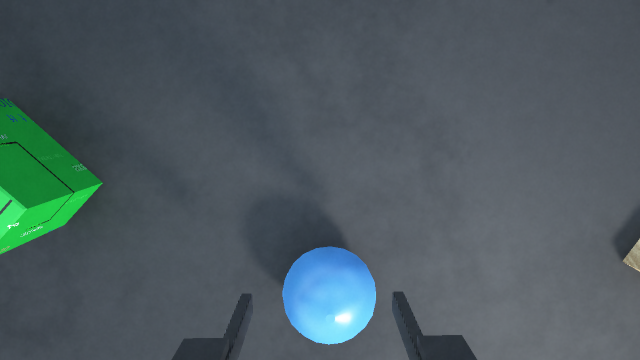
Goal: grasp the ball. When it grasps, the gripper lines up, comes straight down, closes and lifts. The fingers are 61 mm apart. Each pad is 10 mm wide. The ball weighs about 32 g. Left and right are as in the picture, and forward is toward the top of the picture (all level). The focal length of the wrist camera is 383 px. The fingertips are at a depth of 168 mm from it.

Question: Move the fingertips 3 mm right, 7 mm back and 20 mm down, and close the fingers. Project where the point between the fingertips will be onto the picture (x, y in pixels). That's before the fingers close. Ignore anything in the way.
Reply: [327, 295]

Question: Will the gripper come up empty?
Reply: No

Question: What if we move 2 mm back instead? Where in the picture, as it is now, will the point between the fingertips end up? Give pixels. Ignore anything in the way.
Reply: [322, 305]

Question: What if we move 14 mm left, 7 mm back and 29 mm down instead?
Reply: [295, 285]

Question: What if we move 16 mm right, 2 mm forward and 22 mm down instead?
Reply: [354, 276]

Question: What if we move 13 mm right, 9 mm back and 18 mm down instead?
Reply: [347, 299]

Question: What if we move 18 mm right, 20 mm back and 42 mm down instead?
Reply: [354, 297]

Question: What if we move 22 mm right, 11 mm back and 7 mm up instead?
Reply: [373, 333]

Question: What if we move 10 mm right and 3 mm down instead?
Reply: [345, 298]

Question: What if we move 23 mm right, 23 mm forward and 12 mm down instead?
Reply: [372, 241]
